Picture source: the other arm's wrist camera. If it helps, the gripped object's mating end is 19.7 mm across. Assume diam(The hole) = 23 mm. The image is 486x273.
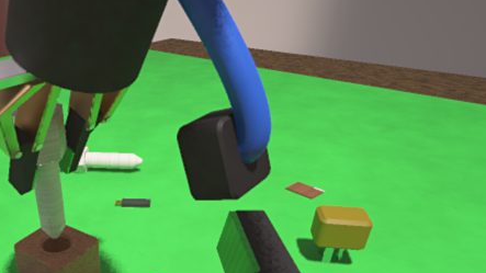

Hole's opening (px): (56, 242)
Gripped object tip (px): (54, 235)
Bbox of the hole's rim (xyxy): [42, 234, 70, 251]
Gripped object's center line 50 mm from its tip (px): (47, 181)
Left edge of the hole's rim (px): (41, 244)
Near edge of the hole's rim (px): (57, 251)
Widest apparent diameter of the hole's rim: 29 px
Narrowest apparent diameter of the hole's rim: 16 px
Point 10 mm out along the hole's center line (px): (55, 232)
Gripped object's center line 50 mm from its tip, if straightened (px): (47, 178)
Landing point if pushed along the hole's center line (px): (55, 242)
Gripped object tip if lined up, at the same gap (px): (55, 236)
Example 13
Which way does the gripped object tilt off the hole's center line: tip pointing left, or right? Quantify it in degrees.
Right, 1°
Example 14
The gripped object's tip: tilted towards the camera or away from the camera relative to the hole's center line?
Away
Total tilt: 6°
